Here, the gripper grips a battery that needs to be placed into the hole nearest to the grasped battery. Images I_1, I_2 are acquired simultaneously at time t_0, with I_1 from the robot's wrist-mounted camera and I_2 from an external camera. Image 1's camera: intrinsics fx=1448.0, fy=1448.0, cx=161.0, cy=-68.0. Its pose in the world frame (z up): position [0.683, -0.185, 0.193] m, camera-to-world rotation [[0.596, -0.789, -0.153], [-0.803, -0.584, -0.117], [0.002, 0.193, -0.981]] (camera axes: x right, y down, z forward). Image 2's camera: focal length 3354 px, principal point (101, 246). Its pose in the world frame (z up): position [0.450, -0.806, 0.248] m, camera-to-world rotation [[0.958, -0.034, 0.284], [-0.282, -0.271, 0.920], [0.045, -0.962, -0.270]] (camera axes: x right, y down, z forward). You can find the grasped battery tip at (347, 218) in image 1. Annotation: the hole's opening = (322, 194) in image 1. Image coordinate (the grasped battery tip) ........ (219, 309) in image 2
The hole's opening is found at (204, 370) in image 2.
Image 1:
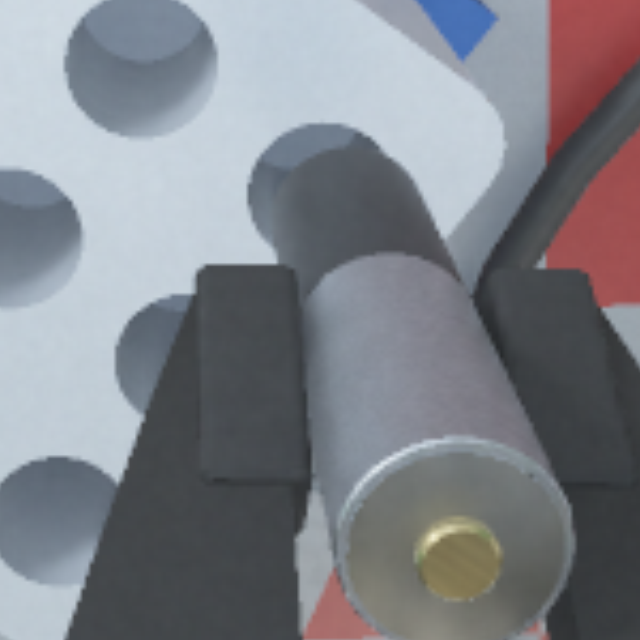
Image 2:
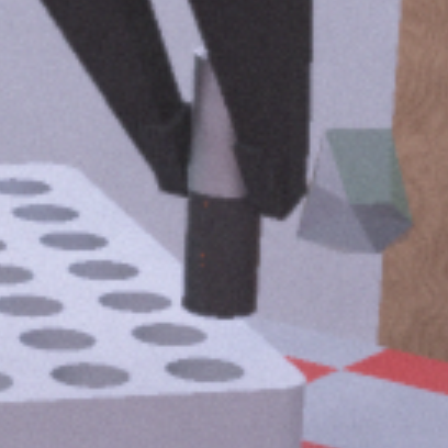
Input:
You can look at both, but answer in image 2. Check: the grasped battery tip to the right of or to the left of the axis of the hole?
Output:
right

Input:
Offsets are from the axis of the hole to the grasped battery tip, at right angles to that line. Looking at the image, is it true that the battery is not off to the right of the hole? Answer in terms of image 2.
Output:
No

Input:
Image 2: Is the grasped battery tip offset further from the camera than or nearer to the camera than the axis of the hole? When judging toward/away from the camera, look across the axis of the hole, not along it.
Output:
further
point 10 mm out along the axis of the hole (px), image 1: (334, 234)
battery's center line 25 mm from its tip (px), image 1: (389, 347)
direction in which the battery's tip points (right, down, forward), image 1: [0.00, -0.20, 0.98]
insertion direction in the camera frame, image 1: [0.00, -0.19, 0.98]
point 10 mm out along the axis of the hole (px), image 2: (207, 319)
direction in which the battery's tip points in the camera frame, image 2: [-0.04, 0.96, 0.27]
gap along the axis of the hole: 0.012 m
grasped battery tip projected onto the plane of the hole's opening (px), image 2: (215, 368)
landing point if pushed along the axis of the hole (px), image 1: (332, 173)
